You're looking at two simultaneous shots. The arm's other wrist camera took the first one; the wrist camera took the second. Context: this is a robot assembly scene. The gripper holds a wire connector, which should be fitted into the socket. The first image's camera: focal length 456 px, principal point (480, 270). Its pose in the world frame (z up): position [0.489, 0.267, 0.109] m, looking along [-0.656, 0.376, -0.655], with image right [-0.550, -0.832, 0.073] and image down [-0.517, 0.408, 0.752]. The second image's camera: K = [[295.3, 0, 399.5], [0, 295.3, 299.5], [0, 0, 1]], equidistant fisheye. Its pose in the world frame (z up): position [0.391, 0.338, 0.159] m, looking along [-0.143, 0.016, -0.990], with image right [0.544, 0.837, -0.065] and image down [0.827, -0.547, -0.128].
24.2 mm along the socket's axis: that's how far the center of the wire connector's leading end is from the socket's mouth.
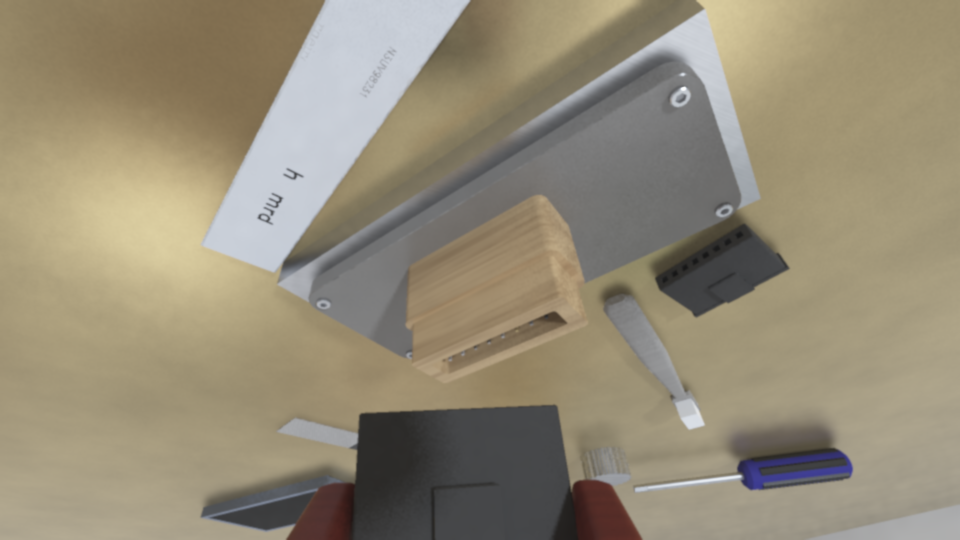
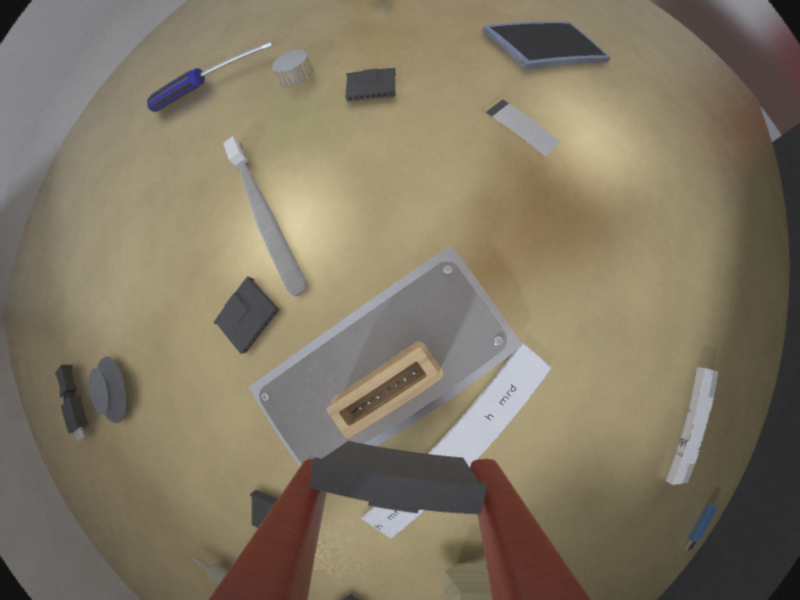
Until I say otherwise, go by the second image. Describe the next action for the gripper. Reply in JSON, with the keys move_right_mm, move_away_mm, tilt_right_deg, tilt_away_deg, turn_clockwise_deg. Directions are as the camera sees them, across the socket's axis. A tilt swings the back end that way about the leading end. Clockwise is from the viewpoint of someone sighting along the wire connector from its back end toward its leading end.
{"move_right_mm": -14.0, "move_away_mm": -12.7, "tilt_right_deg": 3, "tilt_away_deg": 9, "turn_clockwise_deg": -42}
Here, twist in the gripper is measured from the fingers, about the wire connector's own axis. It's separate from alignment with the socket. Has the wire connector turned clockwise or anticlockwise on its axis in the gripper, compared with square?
Clockwise
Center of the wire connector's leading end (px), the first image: (460, 413)
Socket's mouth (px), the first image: (496, 345)
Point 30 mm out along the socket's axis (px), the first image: (510, 469)
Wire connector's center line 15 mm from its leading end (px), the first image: (464, 501)
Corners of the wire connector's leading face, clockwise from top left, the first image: (358, 412), (558, 404), (548, 413), (361, 421)
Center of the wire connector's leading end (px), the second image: (403, 460)
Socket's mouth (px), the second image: (381, 395)
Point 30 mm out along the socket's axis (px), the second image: (368, 415)
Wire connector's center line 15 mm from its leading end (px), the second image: (400, 474)
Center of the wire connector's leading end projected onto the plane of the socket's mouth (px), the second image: (407, 436)
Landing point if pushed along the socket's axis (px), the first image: (455, 309)
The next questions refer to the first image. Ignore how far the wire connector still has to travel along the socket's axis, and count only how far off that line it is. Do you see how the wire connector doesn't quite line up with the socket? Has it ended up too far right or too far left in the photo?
It's ended up too far left.
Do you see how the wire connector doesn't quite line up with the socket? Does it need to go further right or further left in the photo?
It needs to go further right.
